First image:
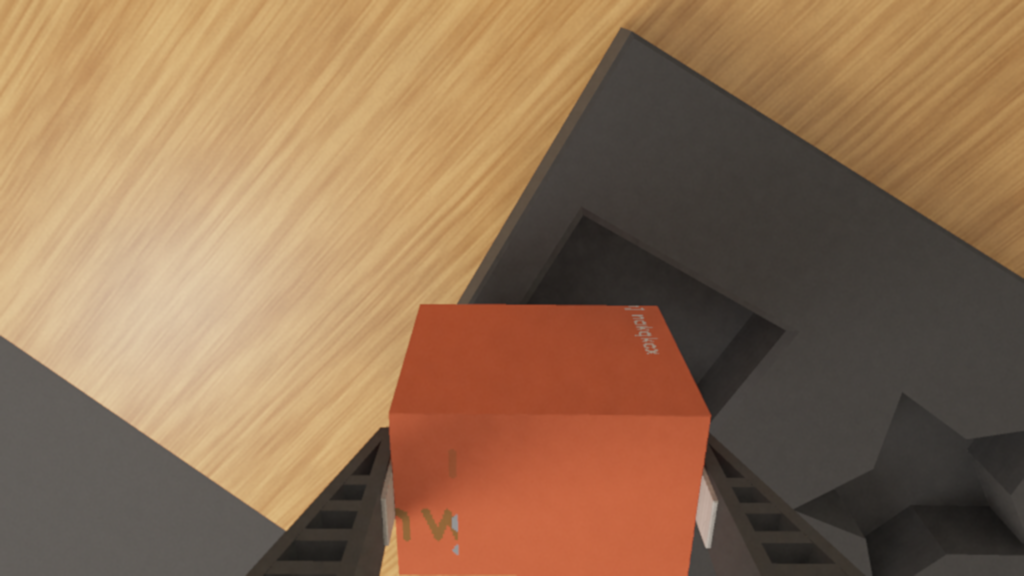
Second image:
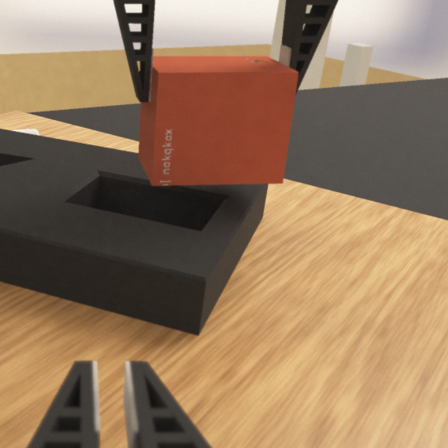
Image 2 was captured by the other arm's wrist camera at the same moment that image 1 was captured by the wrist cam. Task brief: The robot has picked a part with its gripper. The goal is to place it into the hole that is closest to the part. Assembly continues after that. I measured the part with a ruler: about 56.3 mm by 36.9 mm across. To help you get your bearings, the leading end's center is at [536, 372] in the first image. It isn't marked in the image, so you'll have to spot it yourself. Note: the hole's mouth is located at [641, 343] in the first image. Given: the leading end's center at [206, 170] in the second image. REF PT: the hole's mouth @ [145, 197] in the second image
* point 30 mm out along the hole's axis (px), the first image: [660, 405]
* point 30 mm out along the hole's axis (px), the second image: [151, 132]
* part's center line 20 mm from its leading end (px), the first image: [540, 418]
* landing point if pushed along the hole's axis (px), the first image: [536, 349]

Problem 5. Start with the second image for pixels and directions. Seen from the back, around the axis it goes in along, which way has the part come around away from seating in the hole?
Counterclockwise

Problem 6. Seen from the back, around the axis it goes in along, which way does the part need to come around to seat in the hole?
Clockwise
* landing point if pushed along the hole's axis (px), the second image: [203, 196]
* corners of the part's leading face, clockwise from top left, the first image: [420, 303], [657, 305], [643, 436], [425, 434]
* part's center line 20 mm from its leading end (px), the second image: [210, 126]

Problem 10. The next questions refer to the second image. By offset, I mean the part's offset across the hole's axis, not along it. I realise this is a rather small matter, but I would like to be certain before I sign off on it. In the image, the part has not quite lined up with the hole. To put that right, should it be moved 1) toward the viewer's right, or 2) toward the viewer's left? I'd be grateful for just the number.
2
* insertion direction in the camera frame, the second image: [-0.05, 0.92, 0.40]

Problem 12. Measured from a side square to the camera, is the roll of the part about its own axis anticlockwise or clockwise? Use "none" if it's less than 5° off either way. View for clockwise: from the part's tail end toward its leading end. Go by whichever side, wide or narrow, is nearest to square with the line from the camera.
anticlockwise
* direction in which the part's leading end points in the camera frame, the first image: [-0.01, -0.39, 0.92]
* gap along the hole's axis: 12.6 mm

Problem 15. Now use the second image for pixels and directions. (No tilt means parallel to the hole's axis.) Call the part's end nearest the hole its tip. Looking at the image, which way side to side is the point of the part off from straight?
Right

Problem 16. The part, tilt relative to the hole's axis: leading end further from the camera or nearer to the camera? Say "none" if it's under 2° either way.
none

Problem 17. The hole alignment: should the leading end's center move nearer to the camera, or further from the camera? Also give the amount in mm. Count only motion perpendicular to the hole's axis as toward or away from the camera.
9.2 mm nearer

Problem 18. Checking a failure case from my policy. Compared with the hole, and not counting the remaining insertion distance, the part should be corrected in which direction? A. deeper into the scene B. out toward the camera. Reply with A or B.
B
